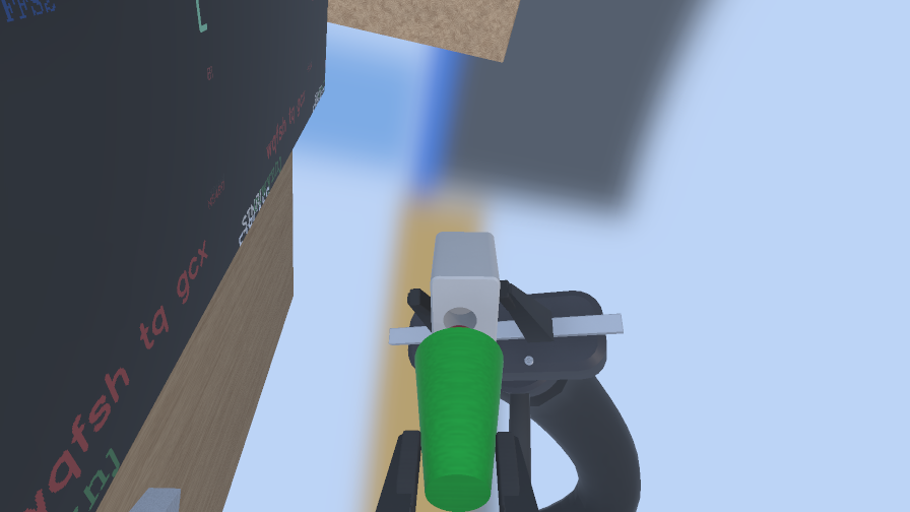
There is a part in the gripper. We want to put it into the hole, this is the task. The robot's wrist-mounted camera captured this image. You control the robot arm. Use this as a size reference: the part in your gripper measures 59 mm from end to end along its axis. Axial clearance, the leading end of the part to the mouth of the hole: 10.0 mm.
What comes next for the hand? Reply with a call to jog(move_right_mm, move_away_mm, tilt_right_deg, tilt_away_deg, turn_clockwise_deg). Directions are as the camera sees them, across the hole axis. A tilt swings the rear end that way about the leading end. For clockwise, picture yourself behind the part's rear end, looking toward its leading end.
jog(0.2, 0.1, 0, 0, 0)
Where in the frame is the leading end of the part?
(459, 337)
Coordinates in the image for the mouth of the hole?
(460, 320)
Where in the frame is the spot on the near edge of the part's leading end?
(459, 325)
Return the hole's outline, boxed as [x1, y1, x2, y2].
[443, 307, 476, 333]
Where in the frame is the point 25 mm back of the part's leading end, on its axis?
(458, 390)
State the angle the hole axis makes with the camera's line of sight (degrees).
39
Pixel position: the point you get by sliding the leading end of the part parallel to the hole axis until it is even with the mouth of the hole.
(459, 320)
